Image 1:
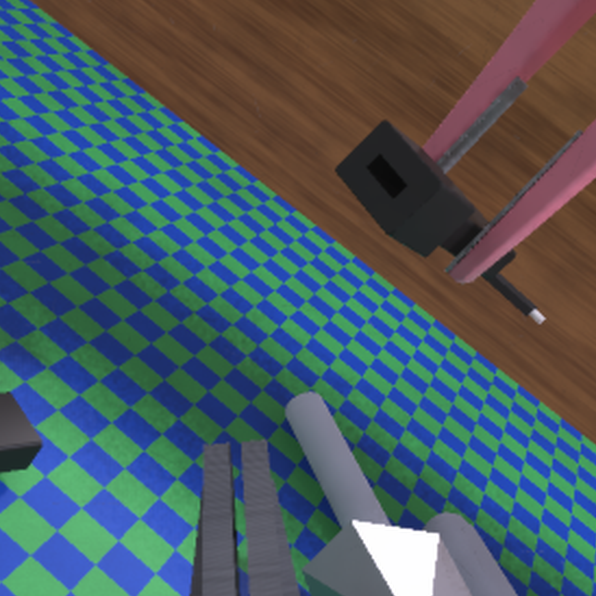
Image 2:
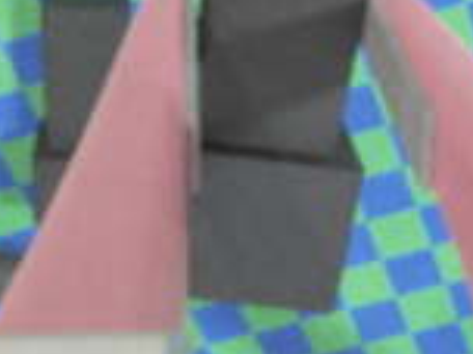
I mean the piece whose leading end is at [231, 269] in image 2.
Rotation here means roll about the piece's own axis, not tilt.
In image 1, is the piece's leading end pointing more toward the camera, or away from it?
Toward

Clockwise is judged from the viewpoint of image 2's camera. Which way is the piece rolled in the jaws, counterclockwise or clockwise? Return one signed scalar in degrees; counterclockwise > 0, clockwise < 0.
3
